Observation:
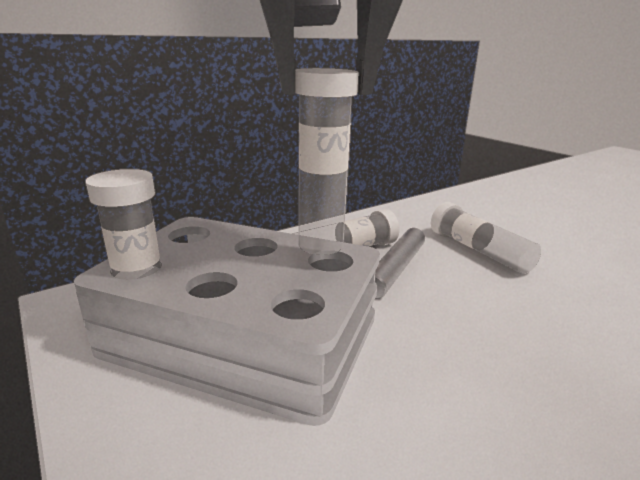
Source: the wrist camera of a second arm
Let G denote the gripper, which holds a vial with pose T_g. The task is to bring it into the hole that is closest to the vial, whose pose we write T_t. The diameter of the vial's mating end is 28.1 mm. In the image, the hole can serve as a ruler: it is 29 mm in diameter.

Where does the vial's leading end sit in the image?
(320, 245)
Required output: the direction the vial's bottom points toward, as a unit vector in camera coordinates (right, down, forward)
[-0.03, 0.90, 0.44]
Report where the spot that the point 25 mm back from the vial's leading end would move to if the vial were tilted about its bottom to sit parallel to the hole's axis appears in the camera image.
(321, 208)
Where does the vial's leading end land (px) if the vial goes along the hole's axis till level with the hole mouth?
(320, 260)
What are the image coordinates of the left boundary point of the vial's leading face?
(300, 244)
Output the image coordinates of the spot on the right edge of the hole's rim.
(353, 261)
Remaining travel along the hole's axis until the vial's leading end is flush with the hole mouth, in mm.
10.6 mm
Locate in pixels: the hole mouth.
(330, 260)
